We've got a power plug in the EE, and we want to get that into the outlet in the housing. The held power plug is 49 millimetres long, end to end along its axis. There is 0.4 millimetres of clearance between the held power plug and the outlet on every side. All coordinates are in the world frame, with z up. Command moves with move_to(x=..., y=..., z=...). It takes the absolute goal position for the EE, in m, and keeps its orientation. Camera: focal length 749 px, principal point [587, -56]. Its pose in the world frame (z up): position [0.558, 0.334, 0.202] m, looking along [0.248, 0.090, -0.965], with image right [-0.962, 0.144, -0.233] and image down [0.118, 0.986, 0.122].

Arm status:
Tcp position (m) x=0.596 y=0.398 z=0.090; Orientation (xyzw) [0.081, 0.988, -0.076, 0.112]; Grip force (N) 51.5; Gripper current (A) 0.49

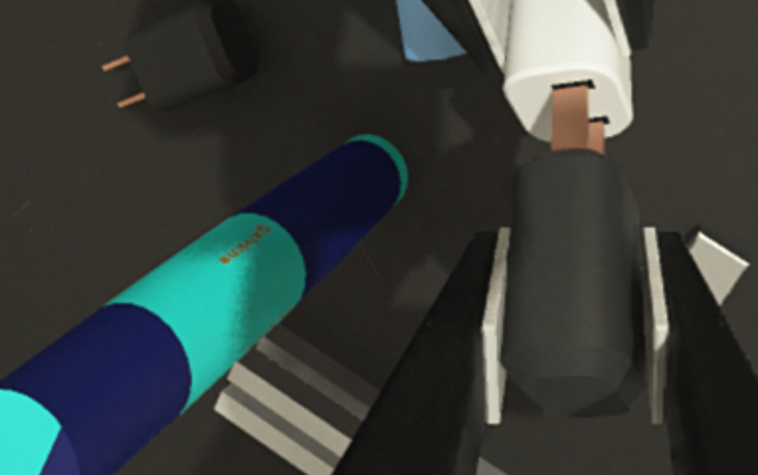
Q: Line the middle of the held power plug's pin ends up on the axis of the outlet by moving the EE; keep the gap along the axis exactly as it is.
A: move_to(x=0.596, y=0.398, z=0.090)
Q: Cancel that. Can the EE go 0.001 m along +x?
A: move_to(x=0.597, y=0.398, z=0.090)
